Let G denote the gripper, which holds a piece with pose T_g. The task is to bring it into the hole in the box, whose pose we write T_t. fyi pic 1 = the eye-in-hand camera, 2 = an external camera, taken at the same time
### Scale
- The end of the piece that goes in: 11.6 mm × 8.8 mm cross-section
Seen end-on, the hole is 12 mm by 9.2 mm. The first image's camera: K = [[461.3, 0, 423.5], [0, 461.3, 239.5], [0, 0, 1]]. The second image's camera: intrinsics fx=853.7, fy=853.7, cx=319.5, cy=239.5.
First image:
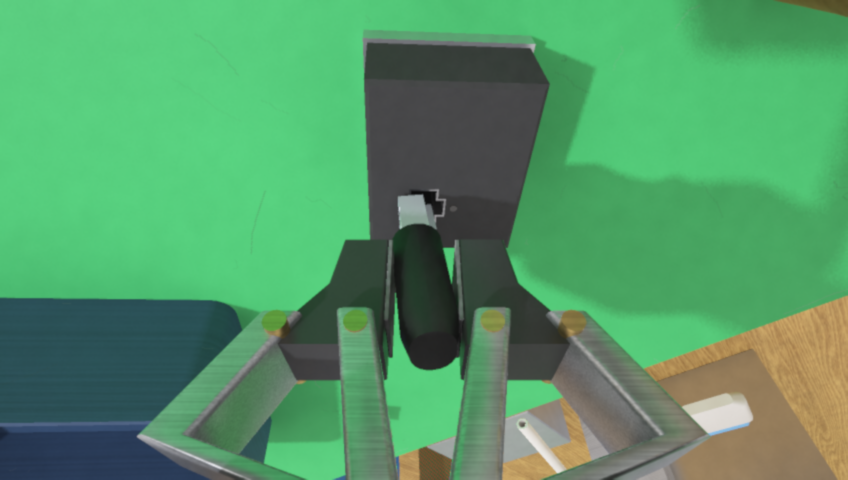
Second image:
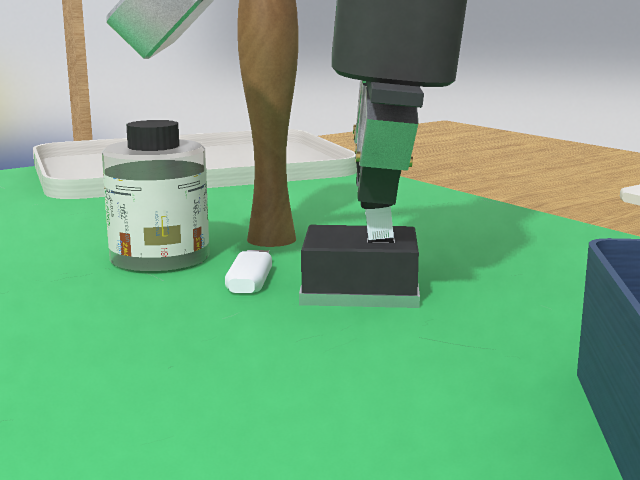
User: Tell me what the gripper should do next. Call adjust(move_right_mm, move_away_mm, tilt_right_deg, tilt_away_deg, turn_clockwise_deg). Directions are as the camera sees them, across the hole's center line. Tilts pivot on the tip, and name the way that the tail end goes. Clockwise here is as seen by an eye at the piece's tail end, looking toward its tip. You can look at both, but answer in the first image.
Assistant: adjust(3.4, 0.4, -4, 6, 3)
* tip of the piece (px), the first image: [410, 213]
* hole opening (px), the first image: [422, 207]
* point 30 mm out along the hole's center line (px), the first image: [429, 291]
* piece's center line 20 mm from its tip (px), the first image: [418, 260]
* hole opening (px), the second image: [380, 240]
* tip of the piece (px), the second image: [380, 237]
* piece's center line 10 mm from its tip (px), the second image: [378, 216]
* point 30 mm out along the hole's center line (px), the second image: [382, 178]
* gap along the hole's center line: 2 mm
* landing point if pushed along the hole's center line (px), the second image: [380, 242]
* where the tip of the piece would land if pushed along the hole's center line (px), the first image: [410, 207]

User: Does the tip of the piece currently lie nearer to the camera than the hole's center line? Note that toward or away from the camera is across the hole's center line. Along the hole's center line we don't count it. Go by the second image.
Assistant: yes

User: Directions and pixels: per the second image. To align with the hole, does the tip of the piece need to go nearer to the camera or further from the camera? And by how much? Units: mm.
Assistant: 3 mm further

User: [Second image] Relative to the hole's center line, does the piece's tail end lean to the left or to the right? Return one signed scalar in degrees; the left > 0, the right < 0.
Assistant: 7
